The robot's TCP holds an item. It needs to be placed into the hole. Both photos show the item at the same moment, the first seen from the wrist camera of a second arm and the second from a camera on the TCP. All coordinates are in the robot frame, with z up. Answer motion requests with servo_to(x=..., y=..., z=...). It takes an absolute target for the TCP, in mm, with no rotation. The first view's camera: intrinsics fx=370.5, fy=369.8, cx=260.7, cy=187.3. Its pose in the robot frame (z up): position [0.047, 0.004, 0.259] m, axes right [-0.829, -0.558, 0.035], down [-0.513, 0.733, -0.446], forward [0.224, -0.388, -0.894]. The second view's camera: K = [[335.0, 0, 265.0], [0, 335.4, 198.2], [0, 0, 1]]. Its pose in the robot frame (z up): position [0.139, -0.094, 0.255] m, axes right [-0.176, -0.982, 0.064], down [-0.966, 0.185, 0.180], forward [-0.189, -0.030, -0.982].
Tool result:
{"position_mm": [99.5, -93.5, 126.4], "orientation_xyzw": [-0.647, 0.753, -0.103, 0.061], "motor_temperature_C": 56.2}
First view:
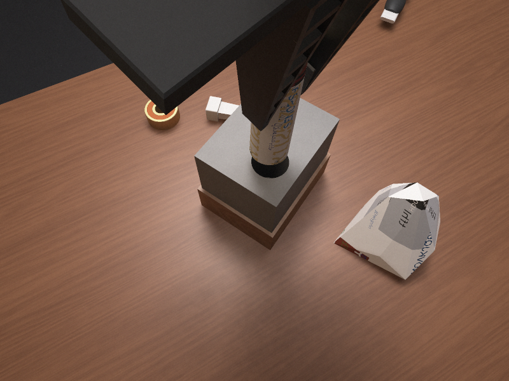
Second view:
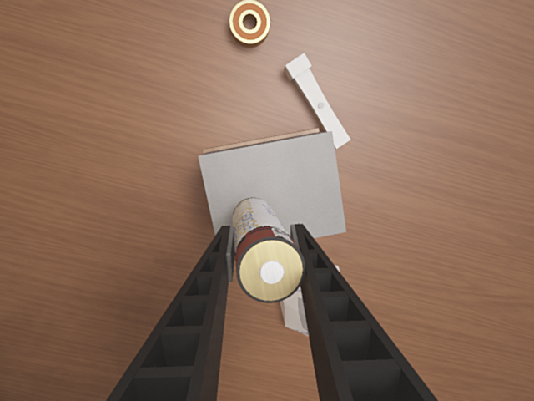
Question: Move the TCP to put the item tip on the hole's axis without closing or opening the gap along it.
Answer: servo_to(x=97.7, y=-93.1, z=126.4)
